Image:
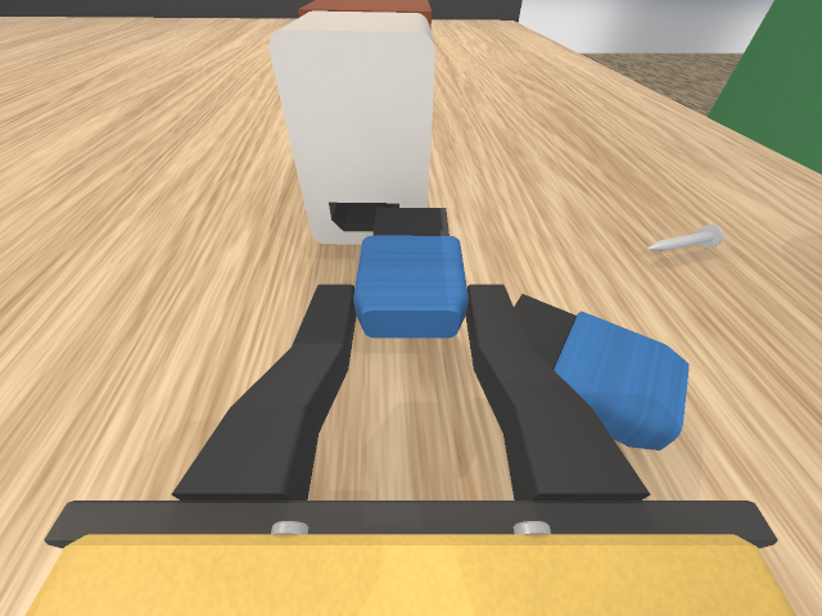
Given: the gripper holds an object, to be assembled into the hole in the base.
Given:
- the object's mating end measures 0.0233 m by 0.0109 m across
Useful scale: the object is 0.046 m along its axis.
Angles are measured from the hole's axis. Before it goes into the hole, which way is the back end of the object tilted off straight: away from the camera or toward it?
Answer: The back end is tilted 2° away from the camera.

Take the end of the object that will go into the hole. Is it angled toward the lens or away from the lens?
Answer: Toward the lens

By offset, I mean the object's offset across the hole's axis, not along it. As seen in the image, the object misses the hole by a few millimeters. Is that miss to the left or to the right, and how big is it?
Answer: To the right, 16.0 mm

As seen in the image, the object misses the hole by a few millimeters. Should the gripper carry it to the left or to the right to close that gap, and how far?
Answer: To the left, 16.0 mm

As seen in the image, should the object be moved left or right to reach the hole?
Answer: Left
